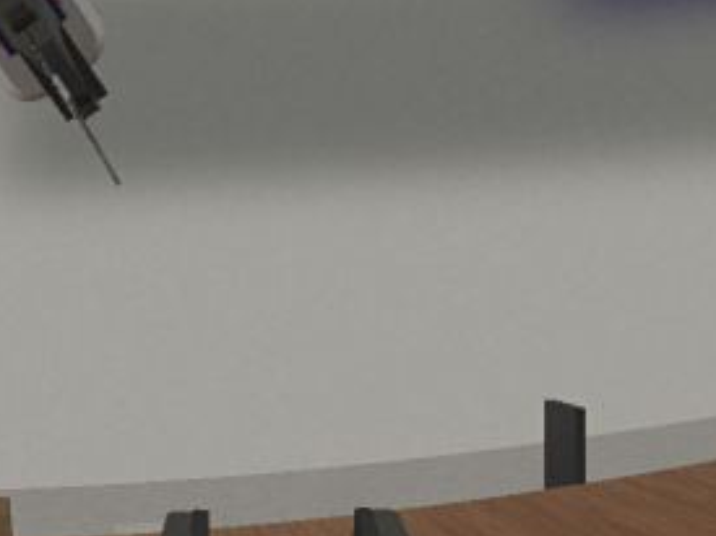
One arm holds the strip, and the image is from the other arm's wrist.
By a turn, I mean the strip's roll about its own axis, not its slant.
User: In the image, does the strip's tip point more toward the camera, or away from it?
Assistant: toward

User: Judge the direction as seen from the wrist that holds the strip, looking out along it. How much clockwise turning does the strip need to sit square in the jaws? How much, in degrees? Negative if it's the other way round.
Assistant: 4
